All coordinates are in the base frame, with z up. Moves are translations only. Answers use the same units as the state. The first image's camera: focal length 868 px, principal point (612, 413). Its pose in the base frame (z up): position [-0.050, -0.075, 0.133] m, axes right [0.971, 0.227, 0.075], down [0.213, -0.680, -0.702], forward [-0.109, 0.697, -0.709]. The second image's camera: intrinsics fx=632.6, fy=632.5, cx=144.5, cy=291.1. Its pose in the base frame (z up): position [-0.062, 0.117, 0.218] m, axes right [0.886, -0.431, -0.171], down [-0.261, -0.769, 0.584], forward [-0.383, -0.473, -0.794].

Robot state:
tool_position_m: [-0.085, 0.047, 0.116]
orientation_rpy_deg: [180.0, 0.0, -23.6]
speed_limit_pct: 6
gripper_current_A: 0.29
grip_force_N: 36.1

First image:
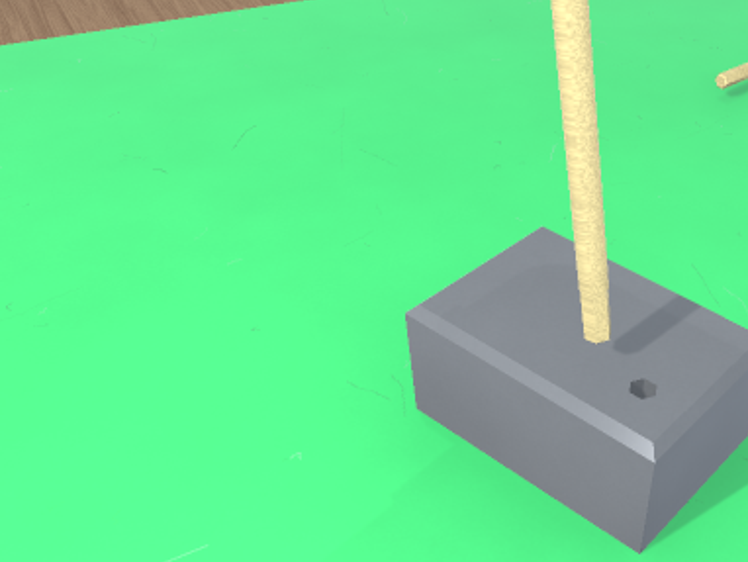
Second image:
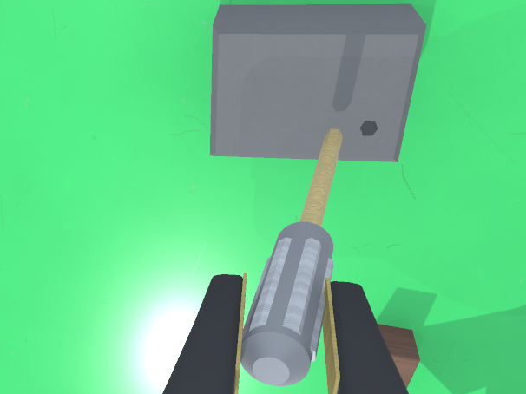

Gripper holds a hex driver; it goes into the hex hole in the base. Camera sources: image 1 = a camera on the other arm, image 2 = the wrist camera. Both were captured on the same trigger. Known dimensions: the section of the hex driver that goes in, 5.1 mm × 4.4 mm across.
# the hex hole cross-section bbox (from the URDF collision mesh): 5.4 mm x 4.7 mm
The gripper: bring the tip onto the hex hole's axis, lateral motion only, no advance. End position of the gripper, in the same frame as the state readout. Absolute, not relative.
[-0.075, 0.043, 0.116]

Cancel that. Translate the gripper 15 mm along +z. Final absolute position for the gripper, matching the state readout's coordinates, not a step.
[-0.085, 0.047, 0.131]
